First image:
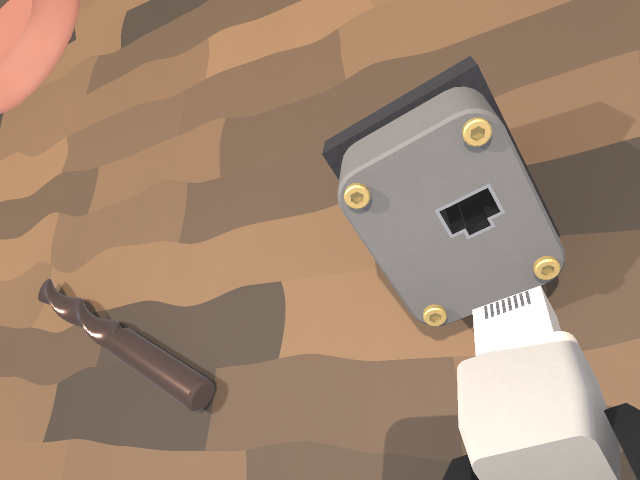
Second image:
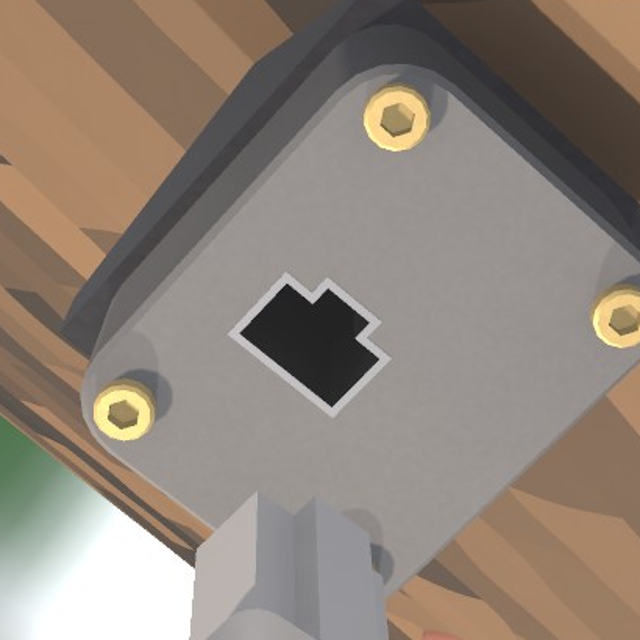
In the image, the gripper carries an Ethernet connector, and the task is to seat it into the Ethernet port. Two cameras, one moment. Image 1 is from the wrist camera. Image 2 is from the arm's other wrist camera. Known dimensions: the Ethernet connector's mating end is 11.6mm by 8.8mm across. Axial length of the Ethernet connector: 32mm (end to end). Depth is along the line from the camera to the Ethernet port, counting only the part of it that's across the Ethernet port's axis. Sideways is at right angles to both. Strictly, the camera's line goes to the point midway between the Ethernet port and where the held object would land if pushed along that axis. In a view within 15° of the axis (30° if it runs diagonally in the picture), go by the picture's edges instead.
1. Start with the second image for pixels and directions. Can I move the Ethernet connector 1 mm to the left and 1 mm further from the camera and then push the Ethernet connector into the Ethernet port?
Not yet. That move goes the wrong way. Swing the Ethernet connector's back end 7° nearer to the camera, pivoting on its tip. Shift the Ethernet connector 1 mm to the right and 1 mm further from the camera. Then push it straight in.

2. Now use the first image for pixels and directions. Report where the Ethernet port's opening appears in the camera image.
[469, 211]

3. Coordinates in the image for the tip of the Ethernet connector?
[513, 312]

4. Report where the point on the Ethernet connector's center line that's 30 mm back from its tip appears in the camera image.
[541, 462]

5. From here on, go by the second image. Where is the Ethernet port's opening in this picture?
[309, 346]

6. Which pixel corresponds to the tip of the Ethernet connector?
[290, 560]

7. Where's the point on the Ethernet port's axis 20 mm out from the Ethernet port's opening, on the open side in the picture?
[308, 443]

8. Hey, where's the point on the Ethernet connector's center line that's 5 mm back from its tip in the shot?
[290, 608]

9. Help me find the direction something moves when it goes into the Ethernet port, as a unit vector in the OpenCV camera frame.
[-0.01, -0.35, 0.94]

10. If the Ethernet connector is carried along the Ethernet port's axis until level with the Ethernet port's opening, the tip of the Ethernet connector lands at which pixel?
[298, 339]

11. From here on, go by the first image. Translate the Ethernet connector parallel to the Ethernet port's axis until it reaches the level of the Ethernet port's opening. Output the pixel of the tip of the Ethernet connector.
[474, 208]
